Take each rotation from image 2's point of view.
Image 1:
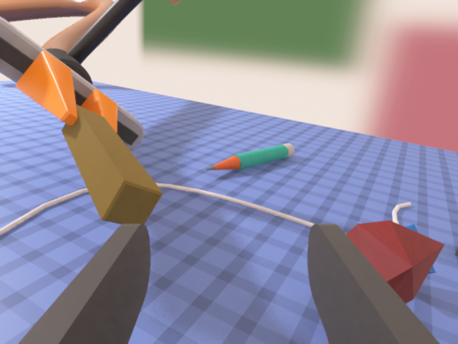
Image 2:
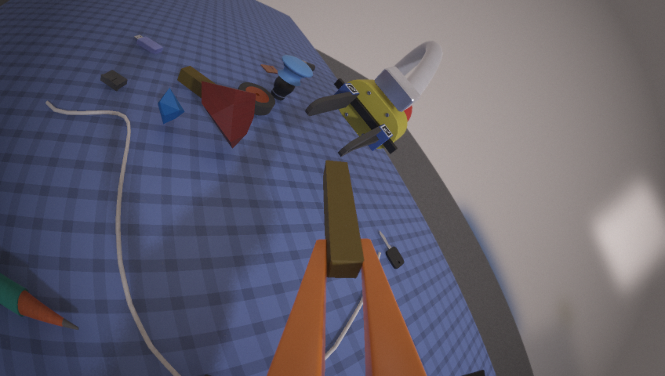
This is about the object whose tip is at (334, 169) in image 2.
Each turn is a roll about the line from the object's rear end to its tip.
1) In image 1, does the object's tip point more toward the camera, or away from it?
toward

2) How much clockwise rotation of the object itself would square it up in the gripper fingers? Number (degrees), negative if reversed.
-10.1

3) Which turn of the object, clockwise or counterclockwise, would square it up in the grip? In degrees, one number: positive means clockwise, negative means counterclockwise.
-10.1

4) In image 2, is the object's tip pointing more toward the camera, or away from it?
away
